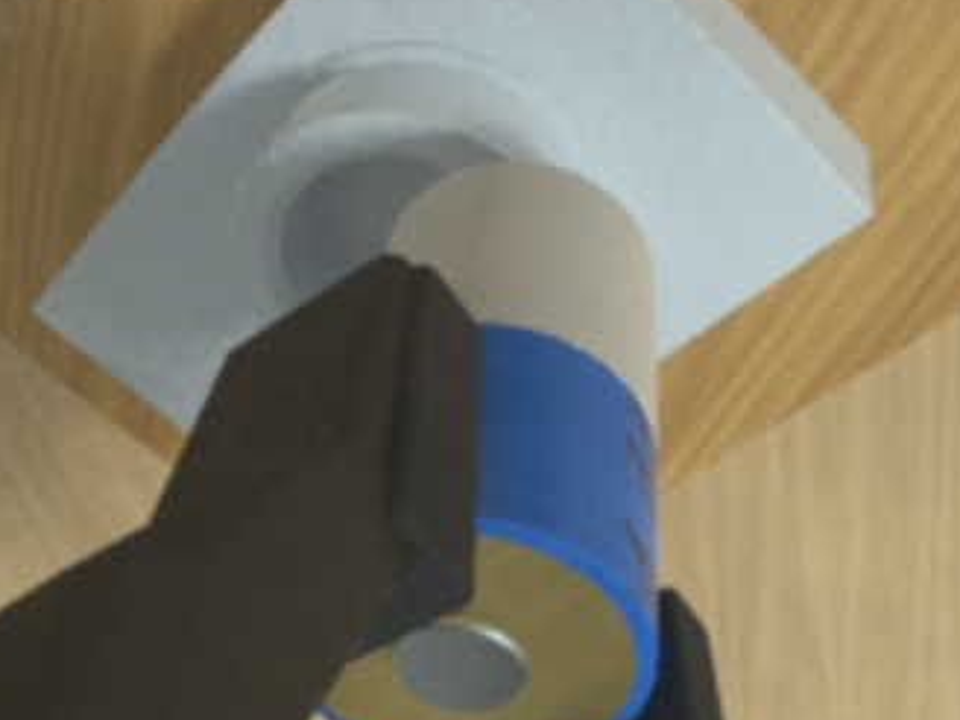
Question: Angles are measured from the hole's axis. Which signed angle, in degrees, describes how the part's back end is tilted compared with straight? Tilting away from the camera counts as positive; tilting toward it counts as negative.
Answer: -4°

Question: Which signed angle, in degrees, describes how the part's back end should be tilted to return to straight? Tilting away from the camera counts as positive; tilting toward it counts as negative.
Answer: +4°

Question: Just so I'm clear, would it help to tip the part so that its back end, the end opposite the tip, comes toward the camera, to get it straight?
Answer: No

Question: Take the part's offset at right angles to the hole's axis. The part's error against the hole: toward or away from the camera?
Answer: Toward

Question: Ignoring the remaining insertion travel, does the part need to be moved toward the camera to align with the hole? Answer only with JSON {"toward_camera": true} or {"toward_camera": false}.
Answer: {"toward_camera": false}

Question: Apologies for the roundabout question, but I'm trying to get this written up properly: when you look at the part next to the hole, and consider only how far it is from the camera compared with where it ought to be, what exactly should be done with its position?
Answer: Move it farther from the camera

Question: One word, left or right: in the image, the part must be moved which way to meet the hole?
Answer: left

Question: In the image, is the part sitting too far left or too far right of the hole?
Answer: Right

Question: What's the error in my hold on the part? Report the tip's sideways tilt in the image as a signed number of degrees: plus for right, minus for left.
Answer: -5°

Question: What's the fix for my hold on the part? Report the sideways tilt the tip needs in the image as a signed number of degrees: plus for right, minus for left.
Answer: 5°

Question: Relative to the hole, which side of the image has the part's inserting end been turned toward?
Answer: Left
